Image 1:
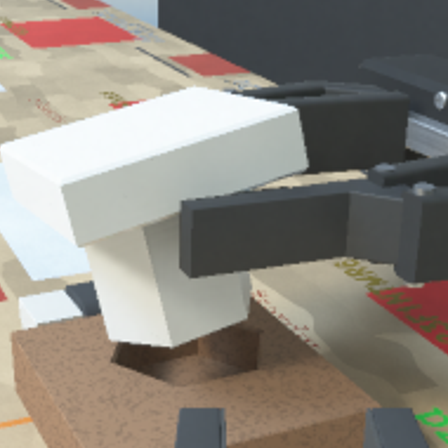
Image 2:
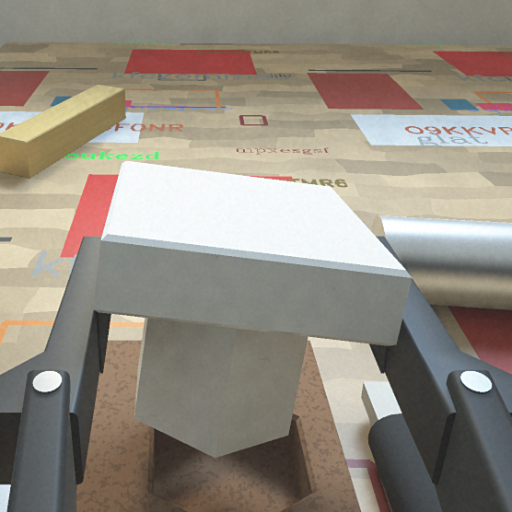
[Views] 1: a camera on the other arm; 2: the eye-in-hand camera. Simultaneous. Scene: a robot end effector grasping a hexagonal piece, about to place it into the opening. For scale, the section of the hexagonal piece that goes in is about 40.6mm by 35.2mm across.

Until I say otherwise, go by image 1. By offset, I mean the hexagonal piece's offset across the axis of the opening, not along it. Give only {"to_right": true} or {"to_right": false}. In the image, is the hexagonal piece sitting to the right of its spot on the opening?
{"to_right": false}
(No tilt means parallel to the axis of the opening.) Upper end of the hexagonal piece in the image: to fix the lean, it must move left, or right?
right
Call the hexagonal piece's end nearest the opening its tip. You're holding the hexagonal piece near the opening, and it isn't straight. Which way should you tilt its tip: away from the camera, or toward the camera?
away
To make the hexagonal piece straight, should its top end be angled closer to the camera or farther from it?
It should be angled closer to the camera.
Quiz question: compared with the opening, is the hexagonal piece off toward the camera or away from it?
Toward it
